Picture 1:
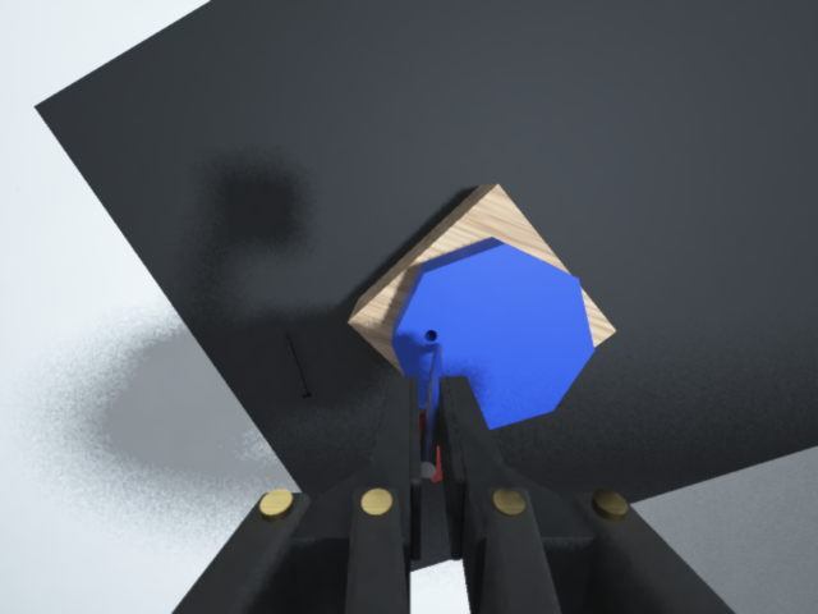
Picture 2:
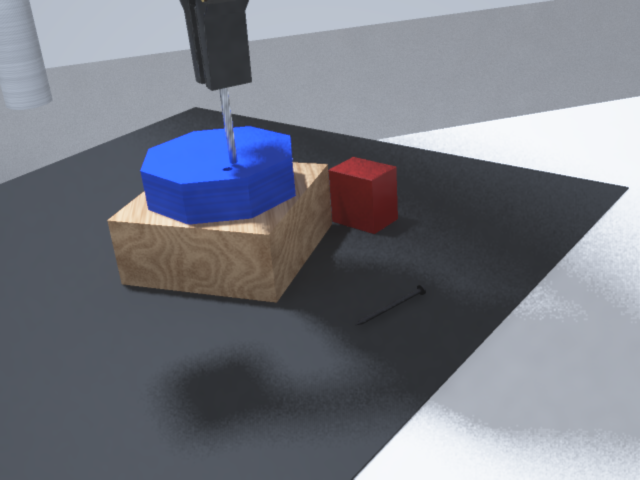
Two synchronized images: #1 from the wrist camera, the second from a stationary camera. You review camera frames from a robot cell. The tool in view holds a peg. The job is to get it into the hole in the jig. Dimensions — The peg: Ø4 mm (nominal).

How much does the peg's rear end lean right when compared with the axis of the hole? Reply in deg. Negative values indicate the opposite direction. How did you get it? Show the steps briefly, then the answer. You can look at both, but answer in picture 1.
Tip at (438, 348)
50 mm back along its center line: (430, 423)
If it were straight, that would be at (453, 432)
The difference has a component of 20.8 px left
At about 3.89 px/mm, that's 20.8 / 3.89 = 5.3 mm
Its rear end leans asin(5.3 / 50) = 6° that way, so its tip points right
Answer: -6

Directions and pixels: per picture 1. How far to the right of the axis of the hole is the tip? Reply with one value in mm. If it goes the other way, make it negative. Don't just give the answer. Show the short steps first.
Tip at (438, 348), hole at (431, 335)
Gap along the axis ≈ 1.7 mm
Pushed straight in, it lands at (438, 346)
Its miss has a component of 5.3 px right
Scale that way ≈ 2.52 px/mm
Offset = 5.3 / 2.52 = 2.1 mm
Answer: 2.1

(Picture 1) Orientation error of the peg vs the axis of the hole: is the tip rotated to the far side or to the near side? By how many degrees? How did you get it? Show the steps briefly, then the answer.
Tip at (438, 348)
50 mm back along its center line: (430, 423)
If it were straight, that would be at (453, 432)
The difference has a component of 10.9 px to the near side
At about 3.26 px/mm, that's 10.9 / 3.26 = 3.3 mm
Its rear end leans asin(3.3 / 50) = 4° that way, so its tip points to the far side
Answer: far side, 4 degrees

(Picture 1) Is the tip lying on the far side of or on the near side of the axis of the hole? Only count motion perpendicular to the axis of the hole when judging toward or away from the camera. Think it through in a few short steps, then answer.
Picture 1: tip at (438, 348), hole at (431, 335)
Picture 2: tip at (233, 161), hole at (227, 169)
Let g be the gap along the axis, d the offset away from picture 1's camera, and s the offset to the right in picture 1
s ≈ 2.1 mm
In picture 1 it looks 5.3 mm out along the axis: 0.4 g + 0.92 d - 0.02 s = 5.3
In picture 2 it looks 3.1 mm out along the axis: 0.93 g + 0.17 d + 0.32 s = 3.1
Solving: g = 1.7 mm, d = 5.1 mm
Answer: far side
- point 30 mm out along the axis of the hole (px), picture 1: (436, 374)
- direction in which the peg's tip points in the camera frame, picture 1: [0.12, -0.27, 0.96]
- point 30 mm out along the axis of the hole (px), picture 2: (219, 109)
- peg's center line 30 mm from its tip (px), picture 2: (225, 105)
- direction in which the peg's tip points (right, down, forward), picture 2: [0.06, 0.82, 0.56]
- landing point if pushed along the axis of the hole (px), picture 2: (234, 165)
